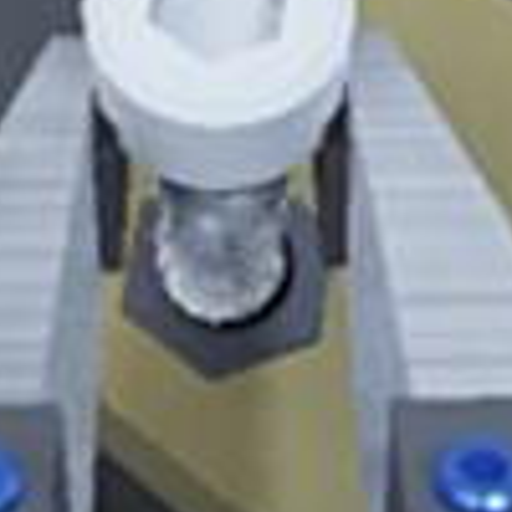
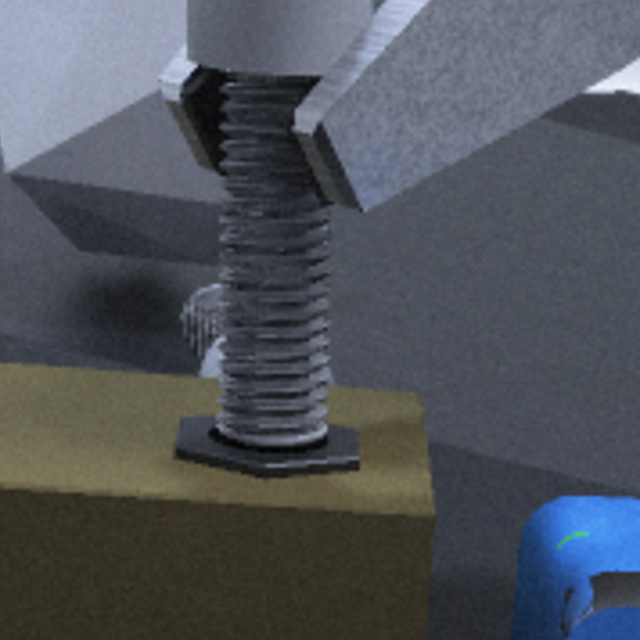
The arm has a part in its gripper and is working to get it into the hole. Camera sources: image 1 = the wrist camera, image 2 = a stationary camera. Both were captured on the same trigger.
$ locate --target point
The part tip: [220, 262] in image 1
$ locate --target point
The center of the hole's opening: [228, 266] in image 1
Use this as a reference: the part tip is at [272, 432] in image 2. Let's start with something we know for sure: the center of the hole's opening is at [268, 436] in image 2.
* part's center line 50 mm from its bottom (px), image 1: [219, 85]
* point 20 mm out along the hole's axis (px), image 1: [225, 211]
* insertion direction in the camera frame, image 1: [0.05, 0.41, 0.91]
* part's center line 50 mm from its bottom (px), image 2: [278, 76]
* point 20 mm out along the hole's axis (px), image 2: [276, 299]
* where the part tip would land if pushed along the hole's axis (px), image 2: [271, 438]
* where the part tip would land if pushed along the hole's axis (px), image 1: [221, 265]
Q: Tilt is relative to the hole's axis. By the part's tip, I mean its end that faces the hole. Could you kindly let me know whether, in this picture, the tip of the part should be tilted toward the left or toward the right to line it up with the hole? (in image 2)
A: The tip should be tilted toward the left.
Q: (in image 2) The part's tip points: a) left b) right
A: b
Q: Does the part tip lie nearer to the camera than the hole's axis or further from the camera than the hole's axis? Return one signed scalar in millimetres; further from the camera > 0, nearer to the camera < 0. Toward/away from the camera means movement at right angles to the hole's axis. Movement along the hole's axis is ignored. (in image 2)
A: -0.9
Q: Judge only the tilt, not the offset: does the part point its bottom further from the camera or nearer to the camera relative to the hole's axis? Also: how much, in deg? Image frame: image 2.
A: 0°
